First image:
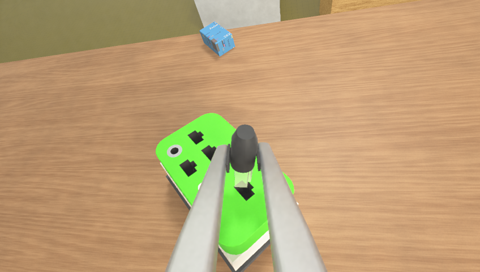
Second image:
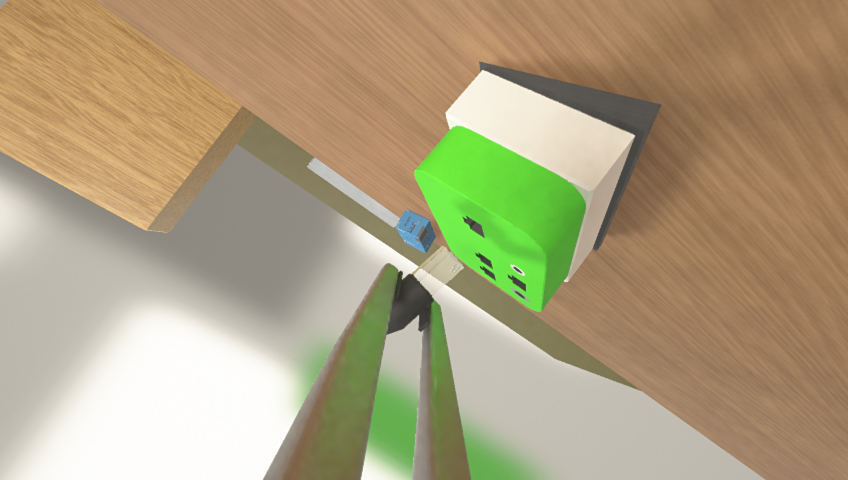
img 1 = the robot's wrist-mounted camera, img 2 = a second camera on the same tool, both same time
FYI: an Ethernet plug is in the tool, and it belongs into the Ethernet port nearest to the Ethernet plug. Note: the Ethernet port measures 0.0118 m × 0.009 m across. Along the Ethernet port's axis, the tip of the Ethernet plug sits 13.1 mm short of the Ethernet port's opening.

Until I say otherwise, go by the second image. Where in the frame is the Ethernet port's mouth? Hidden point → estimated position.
(475, 227)
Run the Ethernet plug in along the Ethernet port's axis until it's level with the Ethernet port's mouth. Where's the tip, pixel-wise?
(476, 229)
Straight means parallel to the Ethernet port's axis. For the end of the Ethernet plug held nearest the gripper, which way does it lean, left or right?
left
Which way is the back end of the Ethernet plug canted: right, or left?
It's canted left.
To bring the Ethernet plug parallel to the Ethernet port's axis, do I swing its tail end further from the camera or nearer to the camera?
nearer
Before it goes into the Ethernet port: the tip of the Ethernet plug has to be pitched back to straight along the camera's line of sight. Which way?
Away from the lens
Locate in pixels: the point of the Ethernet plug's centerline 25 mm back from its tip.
(401, 305)
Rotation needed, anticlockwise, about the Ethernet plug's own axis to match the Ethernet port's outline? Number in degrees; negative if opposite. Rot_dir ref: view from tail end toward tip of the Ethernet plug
+38
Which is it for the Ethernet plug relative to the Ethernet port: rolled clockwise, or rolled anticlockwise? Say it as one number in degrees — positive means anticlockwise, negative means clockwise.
-38
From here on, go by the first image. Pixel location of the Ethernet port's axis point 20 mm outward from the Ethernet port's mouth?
(242, 173)
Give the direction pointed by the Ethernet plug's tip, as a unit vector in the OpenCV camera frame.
[-0.06, 0.69, 0.72]
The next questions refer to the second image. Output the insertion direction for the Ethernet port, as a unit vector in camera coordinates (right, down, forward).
[0.63, -0.76, 0.15]
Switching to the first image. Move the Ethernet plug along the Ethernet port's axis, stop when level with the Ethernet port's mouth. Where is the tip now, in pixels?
(242, 188)
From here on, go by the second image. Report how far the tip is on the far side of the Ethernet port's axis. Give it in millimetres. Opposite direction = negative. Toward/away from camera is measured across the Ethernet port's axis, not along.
+1.5
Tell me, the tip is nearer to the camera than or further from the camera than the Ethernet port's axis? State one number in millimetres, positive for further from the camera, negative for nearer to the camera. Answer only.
+1.5
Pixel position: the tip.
(454, 257)
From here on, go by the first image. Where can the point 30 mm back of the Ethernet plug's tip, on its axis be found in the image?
(244, 140)
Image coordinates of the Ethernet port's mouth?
(244, 190)
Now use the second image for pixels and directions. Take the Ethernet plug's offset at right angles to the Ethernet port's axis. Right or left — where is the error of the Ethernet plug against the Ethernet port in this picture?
Right
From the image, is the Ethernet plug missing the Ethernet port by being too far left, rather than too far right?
No
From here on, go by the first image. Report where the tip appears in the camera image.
(240, 178)
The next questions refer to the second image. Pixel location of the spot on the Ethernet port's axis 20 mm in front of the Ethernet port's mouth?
(440, 270)
